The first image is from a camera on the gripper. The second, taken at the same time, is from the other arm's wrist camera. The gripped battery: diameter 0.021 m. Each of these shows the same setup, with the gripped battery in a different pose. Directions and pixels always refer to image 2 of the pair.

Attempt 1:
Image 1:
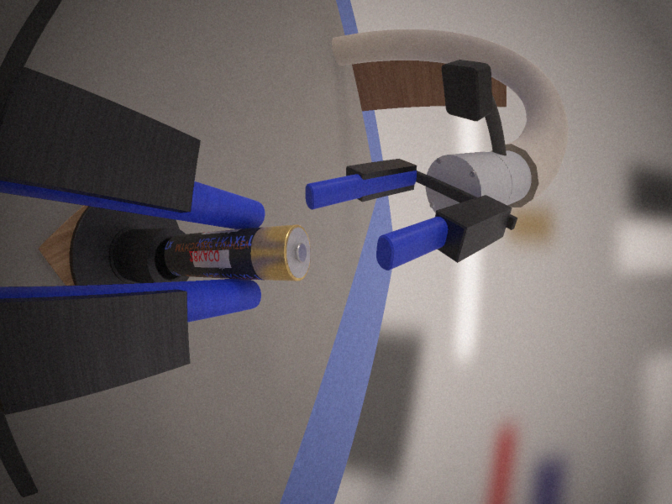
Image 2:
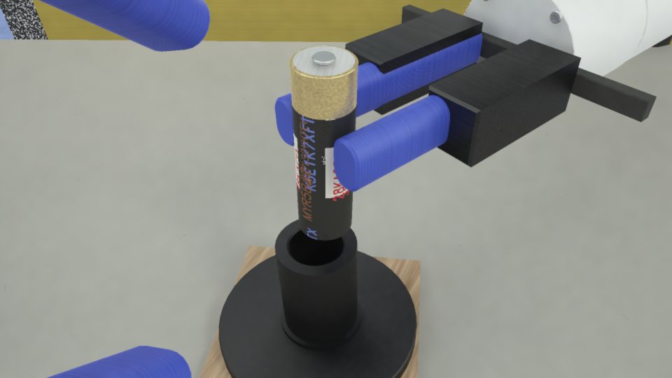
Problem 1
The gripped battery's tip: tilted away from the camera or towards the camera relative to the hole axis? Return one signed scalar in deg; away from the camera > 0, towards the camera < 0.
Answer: 3

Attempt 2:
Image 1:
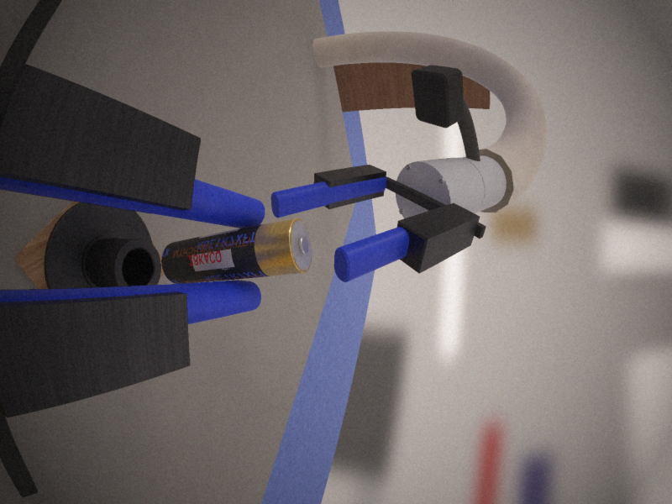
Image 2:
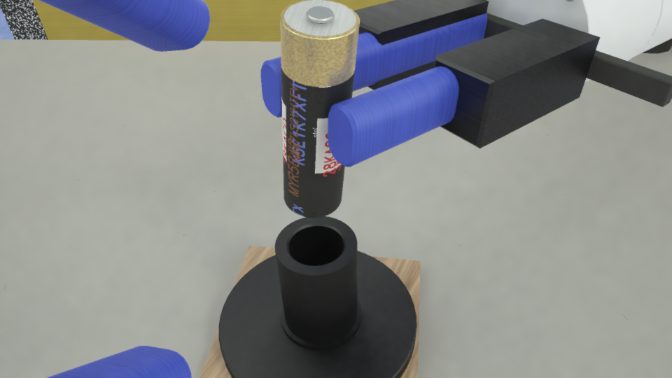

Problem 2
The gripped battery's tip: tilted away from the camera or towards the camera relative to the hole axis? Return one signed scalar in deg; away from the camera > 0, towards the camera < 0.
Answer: 7

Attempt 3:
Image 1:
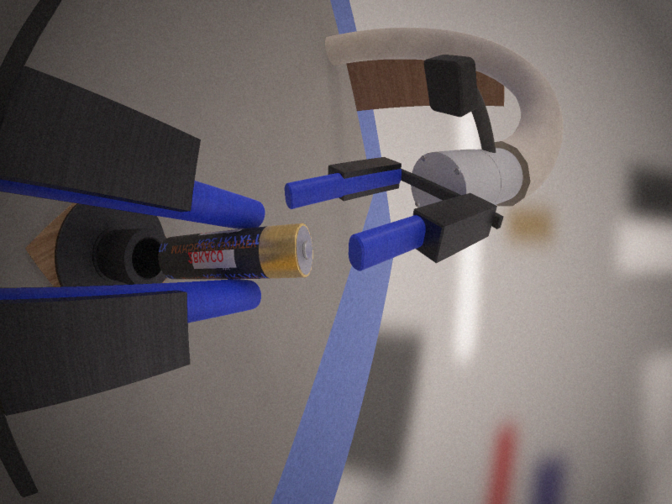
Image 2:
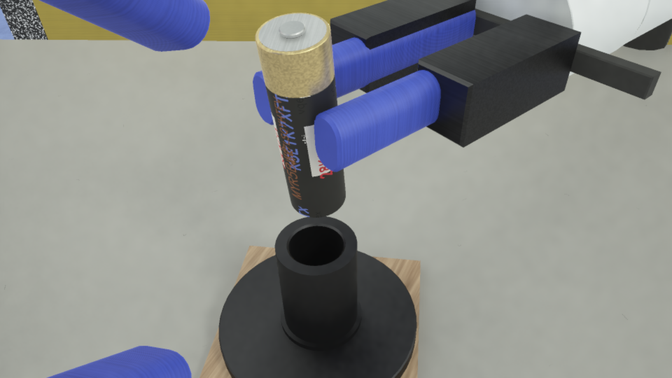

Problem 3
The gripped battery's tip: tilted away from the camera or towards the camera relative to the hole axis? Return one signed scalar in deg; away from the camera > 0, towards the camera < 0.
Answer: 9
